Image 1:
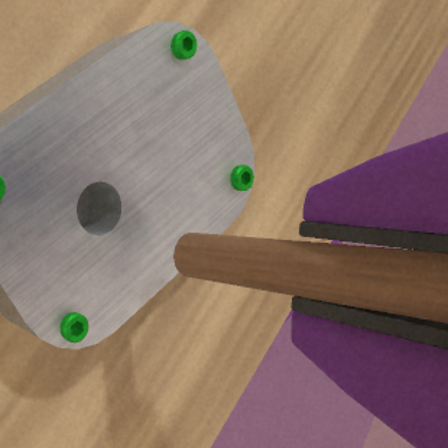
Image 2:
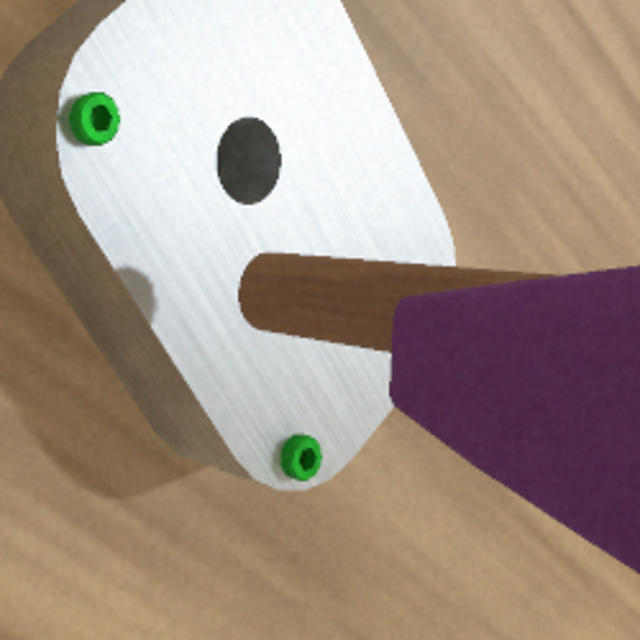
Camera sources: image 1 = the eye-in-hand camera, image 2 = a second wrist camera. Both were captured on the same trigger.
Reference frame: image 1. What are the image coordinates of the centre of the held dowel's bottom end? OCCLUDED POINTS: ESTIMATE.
[190, 254]
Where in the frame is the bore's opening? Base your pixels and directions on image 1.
[99, 208]
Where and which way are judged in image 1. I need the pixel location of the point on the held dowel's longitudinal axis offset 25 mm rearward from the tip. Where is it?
[384, 279]
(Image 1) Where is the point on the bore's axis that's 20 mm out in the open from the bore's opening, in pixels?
[206, 220]
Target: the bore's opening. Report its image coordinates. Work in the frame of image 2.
[249, 160]
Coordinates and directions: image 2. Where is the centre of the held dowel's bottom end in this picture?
[266, 291]
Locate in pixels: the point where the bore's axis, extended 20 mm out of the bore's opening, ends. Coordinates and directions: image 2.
[467, 148]
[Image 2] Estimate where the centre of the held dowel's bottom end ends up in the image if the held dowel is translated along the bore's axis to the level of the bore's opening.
[200, 284]
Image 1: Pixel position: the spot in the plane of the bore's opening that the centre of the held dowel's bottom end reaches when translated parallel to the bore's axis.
[154, 247]
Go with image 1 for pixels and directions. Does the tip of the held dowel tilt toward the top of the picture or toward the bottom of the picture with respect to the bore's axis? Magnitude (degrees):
Down, 3°
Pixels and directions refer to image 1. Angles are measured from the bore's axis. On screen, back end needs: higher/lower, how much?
Lower, 3°
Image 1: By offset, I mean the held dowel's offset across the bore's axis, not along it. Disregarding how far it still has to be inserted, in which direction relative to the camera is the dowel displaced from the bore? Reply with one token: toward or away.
away
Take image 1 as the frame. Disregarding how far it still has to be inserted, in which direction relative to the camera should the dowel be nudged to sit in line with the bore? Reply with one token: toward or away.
toward
